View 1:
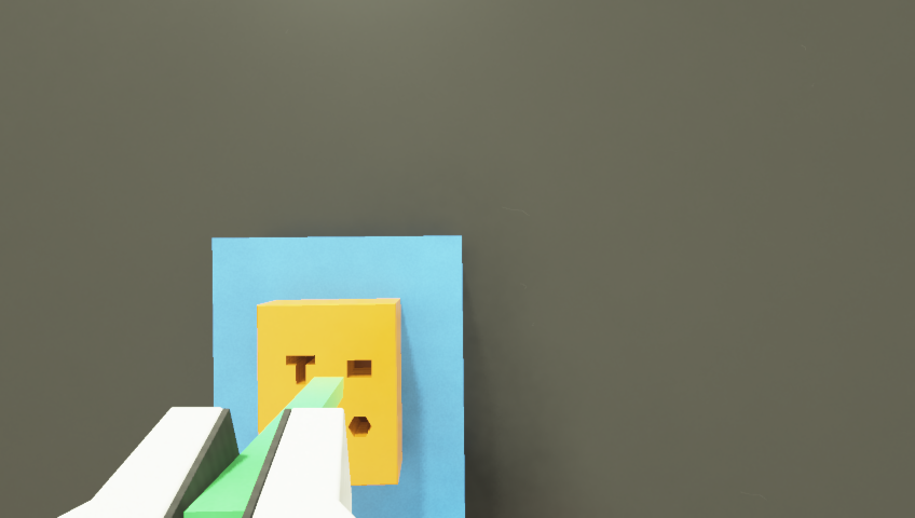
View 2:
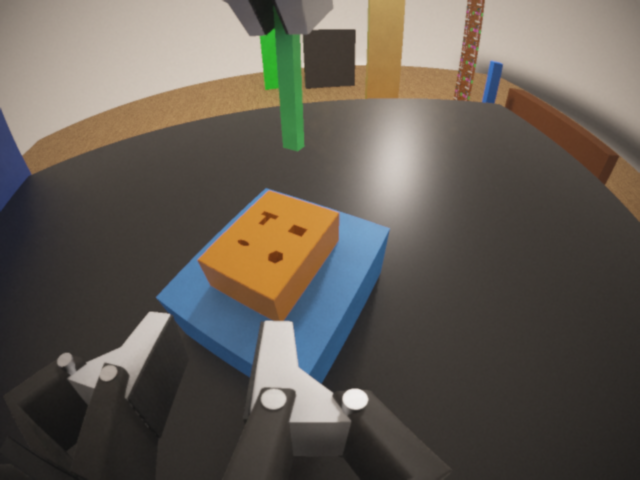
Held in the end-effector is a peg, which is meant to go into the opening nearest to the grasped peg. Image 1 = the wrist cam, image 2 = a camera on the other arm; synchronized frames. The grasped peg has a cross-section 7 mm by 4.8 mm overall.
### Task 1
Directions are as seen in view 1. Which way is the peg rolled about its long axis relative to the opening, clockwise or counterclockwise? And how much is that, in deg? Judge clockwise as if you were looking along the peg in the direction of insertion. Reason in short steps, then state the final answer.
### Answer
Across its tip, its midline runs from (314, 386) to (343, 386)
Matched to the opening, that would run from (314, 387) to (343, 386)
So it's rolled about 2° clockwise
Answer: 2° clockwise
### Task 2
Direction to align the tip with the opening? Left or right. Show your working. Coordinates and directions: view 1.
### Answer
Tip at (328, 386), opening at (359, 368)
Gap along the axis ≈ 42.4 mm
Pushed straight in, it lands at (356, 354)
Its miss has a component of 3.1 px left
Scale that way ≈ 3.08 px/mm
Offset = 3.1 / 3.08 = 1.0 mm
Answer: Right
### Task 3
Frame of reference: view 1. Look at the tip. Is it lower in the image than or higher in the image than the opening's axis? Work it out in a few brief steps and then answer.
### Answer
Tip at (328, 386), opening at (359, 368)
Gap along the axis ≈ 42.4 mm
Pushed straight in, it lands at (356, 354)
Its miss has a component of 14.1 px up in the image
Scale that way ≈ 3.06 px/mm
Offset = 14.1 / 3.06 = 4.6 mm
Answer: Higher
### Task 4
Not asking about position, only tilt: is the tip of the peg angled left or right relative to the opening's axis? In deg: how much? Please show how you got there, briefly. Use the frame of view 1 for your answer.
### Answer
Tip at (328, 386)
50 mm back along its center line: (264, 470)
If it were straight, that would be at (256, 471)
The difference has a component of 7.8 px right
At about 6.95 px/mm, that's 7.8 / 6.95 = 1.1 mm
Its back end leans asin(1.1 / 50) = 1° that way, so its tip points left
Answer: 1° left
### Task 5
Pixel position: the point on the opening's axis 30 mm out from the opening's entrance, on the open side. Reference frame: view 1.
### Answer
(342, 392)
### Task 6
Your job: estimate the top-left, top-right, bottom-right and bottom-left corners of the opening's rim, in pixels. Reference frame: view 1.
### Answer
(346, 360), (371, 359), (371, 377), (347, 377)
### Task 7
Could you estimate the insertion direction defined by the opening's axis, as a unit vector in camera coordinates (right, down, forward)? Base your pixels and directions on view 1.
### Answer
[-0.04, 0.00, 1.00]
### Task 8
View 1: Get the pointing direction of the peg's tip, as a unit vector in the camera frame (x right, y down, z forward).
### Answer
[-0.06, 0.01, 1.00]
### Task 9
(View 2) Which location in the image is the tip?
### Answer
(293, 146)
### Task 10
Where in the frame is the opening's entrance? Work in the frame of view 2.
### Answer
(297, 230)
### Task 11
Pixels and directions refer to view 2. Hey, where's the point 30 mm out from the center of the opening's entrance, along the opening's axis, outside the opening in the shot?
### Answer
(292, 178)
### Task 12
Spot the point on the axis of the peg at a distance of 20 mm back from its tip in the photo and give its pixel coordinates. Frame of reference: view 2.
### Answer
(290, 100)
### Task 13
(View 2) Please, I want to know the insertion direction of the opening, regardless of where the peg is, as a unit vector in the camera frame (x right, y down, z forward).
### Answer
[0.03, 0.69, 0.72]
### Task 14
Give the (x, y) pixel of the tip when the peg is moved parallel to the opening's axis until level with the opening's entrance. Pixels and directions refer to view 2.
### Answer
(300, 224)
